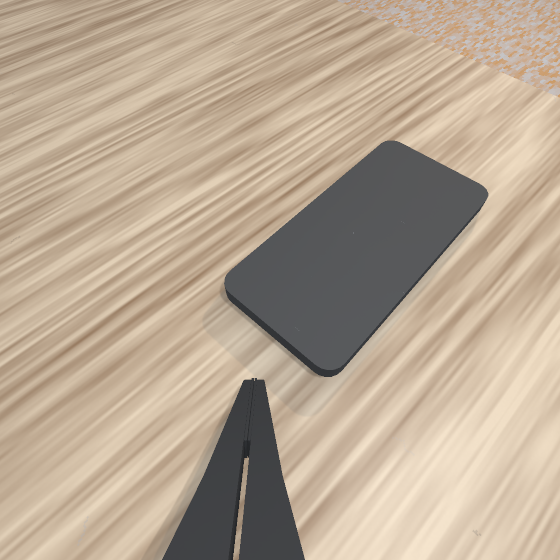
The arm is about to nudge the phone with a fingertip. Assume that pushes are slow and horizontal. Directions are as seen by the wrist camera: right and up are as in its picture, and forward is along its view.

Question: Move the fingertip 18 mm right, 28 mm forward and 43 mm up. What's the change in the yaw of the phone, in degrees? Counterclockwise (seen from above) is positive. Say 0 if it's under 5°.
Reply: -8

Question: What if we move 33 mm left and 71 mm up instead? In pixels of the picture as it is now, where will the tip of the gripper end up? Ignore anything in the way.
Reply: (173, 211)

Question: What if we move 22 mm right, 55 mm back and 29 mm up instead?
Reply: (324, 331)
